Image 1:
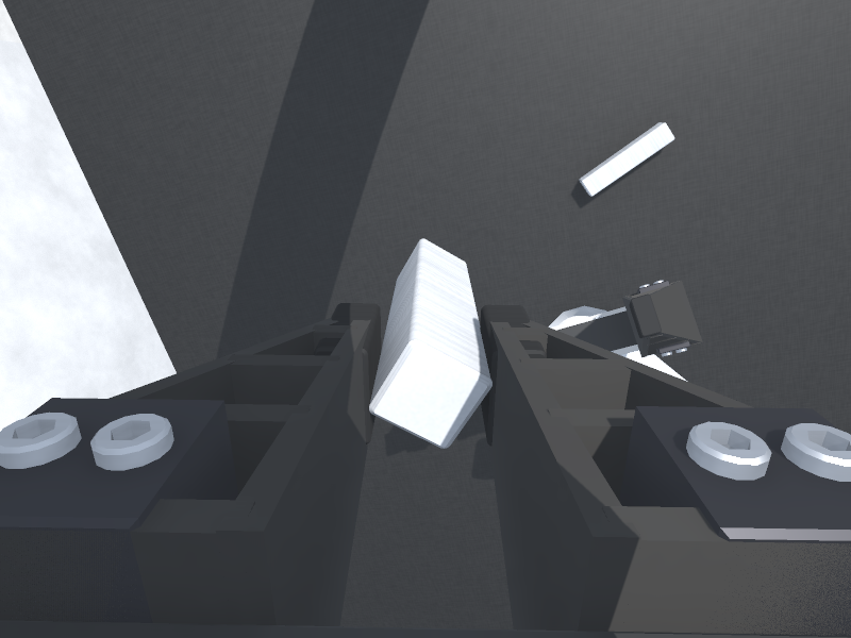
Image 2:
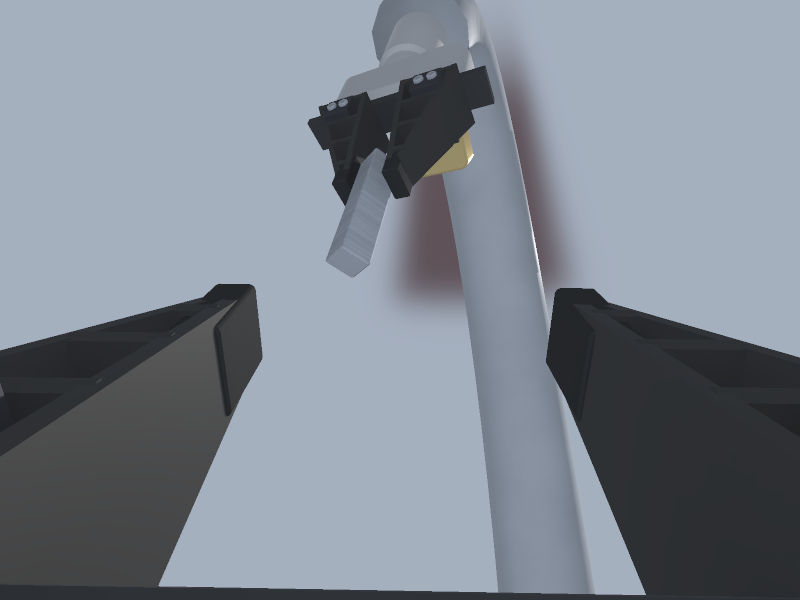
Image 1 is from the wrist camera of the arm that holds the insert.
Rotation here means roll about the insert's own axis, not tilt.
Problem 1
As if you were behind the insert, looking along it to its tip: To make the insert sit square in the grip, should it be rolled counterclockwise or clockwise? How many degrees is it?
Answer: counterclockwise, 29°
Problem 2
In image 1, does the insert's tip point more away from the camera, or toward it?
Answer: away
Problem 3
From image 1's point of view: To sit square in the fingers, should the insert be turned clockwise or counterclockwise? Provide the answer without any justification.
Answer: counterclockwise
